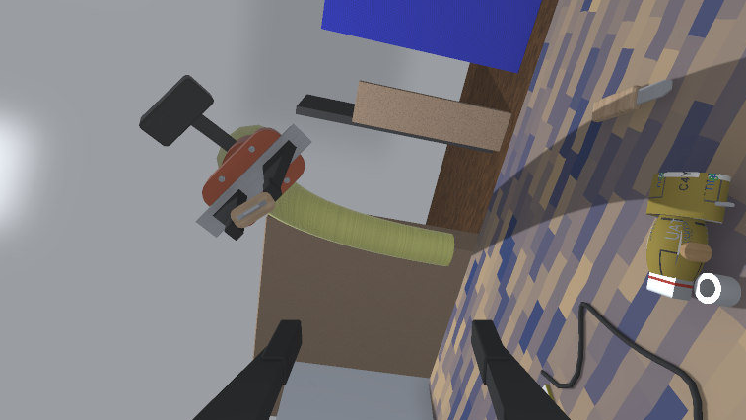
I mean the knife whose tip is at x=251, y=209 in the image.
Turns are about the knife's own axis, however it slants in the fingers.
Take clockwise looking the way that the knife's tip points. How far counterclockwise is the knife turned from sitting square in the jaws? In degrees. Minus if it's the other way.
14
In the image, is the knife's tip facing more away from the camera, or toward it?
toward
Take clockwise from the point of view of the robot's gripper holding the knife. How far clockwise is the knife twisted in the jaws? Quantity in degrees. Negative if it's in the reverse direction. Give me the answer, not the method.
-14
